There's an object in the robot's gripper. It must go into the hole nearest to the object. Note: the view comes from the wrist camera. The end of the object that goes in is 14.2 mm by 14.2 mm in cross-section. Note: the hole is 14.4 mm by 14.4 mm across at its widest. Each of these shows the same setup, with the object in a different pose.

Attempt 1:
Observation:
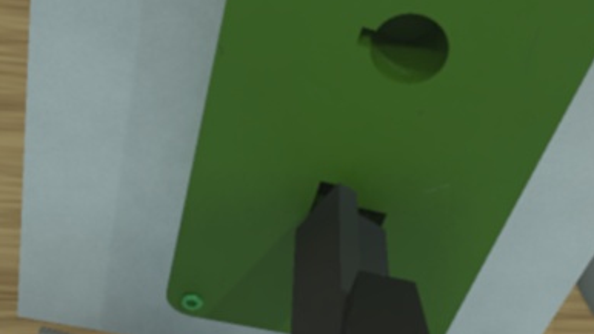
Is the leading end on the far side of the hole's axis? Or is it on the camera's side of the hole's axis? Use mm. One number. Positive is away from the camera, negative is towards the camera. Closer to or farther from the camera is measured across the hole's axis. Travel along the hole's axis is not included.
0.1

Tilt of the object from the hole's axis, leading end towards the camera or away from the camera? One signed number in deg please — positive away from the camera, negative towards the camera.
0.3

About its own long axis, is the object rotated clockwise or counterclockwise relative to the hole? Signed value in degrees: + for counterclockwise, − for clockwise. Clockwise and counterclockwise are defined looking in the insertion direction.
-20.7

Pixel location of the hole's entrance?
[346, 217]

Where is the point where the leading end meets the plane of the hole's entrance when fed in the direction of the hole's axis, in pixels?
[347, 217]

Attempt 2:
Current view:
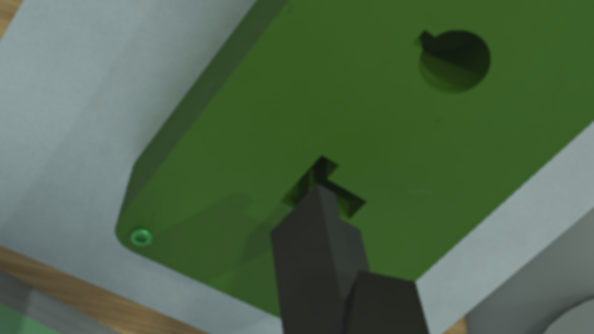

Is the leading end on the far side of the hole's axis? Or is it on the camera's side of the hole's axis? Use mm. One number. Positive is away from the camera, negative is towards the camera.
-0.9

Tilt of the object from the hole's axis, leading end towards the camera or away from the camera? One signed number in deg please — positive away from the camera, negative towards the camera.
-0.7

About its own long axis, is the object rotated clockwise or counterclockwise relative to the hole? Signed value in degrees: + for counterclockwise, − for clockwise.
-4.0

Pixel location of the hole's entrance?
[329, 194]

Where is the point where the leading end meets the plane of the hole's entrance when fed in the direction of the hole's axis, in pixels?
[321, 191]

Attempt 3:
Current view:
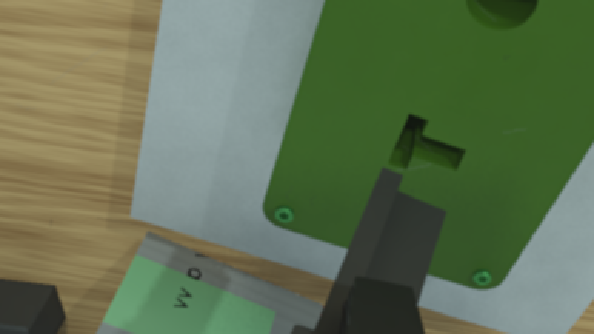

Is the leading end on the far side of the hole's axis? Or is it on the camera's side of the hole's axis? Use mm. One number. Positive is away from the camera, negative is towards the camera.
-4.3

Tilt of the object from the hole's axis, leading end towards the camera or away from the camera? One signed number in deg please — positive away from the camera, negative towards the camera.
-2.7

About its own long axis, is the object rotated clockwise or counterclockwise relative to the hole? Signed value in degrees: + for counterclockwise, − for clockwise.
0.7

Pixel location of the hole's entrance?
[429, 150]

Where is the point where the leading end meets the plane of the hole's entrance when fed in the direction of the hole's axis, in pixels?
[418, 131]

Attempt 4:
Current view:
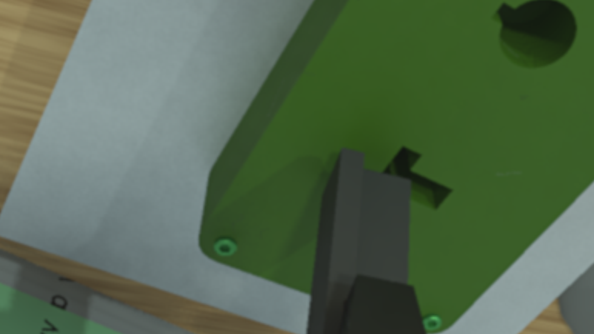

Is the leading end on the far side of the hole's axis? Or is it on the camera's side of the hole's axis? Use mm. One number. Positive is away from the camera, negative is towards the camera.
-6.0

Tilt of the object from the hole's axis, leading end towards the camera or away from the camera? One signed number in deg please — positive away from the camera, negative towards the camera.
-9.9

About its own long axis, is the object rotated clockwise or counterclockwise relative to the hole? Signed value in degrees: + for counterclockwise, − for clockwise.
14.4

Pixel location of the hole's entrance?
[413, 186]

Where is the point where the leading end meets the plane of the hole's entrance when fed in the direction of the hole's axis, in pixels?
[368, 166]

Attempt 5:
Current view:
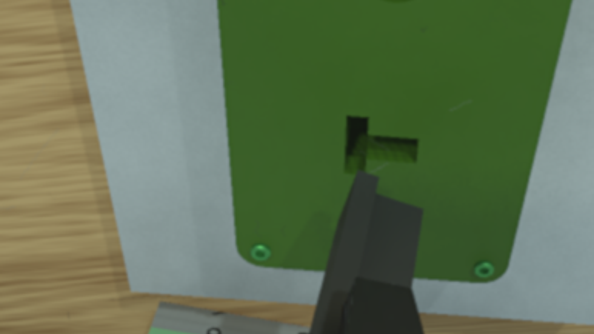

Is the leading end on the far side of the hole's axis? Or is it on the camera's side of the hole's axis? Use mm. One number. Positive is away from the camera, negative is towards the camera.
4.1

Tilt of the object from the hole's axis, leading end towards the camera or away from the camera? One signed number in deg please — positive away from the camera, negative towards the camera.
-2.3

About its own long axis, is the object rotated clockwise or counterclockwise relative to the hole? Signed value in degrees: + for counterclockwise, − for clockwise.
-13.7

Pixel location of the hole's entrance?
[381, 148]

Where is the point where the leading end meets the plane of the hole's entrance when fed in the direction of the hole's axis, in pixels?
[386, 165]

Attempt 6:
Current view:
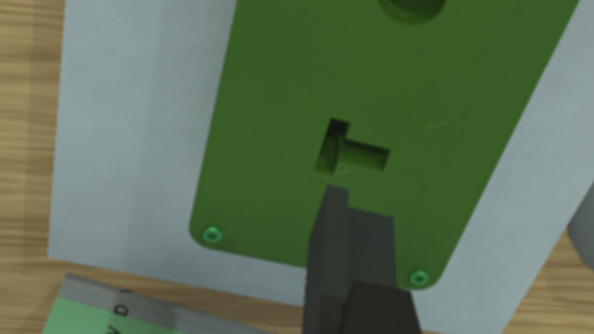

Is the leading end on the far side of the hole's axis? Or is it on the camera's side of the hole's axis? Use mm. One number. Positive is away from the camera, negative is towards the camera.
0.0

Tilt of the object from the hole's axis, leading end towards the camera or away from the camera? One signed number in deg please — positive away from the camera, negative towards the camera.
0.0

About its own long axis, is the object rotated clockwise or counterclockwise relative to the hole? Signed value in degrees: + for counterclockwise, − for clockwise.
0.0

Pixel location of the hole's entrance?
[354, 152]

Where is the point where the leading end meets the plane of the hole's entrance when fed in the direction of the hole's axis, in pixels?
[354, 152]

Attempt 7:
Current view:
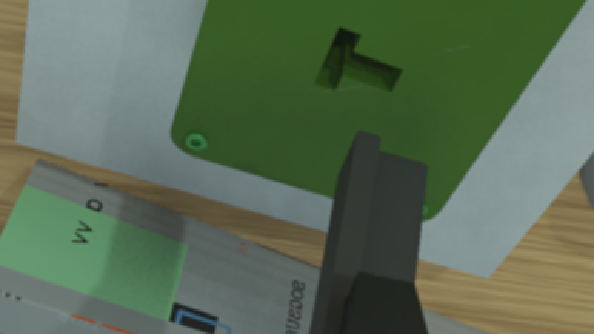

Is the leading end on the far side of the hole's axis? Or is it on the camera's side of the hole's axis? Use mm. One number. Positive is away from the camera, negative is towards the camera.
5.5

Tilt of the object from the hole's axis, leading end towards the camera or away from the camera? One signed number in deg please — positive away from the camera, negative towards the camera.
-10.5

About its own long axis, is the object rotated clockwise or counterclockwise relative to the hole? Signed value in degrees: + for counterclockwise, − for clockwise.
4.7

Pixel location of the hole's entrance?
[362, 69]

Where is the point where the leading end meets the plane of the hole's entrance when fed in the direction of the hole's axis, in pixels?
[389, 94]

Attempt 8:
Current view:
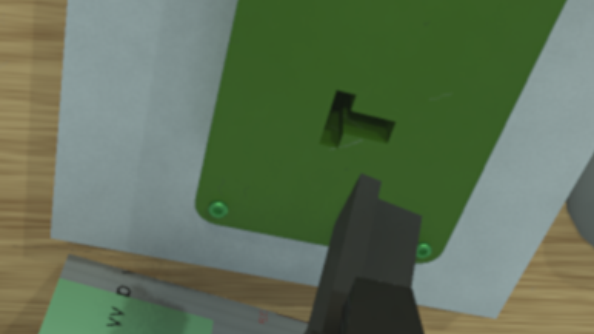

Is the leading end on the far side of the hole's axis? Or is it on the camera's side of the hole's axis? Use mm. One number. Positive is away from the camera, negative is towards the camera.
1.2

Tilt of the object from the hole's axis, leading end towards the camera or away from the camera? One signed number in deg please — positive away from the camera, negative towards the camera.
-1.0

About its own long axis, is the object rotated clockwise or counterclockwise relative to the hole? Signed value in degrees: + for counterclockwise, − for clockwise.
-5.0

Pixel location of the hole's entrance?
[360, 125]

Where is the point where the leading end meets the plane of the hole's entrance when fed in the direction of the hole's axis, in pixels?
[377, 129]
